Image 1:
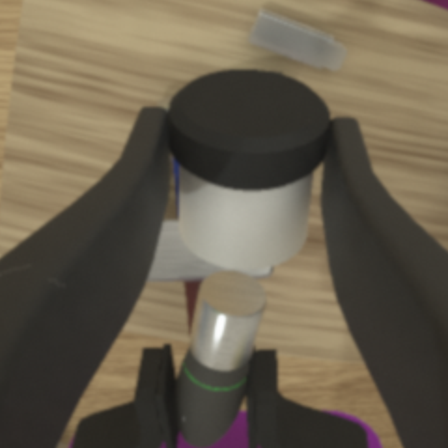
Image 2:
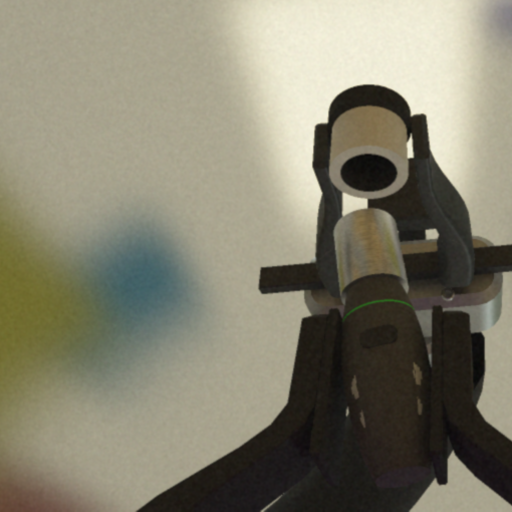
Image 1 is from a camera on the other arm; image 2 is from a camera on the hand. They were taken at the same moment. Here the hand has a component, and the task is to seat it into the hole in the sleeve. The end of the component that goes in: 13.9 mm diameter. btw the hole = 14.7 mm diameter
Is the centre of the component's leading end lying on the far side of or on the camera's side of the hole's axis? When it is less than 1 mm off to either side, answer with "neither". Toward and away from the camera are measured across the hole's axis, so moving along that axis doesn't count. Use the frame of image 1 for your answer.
Far side

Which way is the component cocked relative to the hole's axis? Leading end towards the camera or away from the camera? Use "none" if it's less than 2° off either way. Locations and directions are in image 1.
none

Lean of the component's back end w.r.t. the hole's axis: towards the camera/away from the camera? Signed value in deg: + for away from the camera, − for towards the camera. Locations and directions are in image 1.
0

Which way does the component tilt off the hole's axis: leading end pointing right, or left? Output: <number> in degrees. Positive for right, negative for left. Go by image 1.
8

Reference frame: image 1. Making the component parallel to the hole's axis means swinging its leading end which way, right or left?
Left
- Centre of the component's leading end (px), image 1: (233, 292)
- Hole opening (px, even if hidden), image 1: (243, 227)
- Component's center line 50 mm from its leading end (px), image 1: (201, 427)
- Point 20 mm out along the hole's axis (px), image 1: (239, 310)
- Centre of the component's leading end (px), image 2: (364, 227)
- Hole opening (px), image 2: (368, 173)
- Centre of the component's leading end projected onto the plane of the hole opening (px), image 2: (366, 141)
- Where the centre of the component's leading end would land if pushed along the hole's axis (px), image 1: (238, 184)
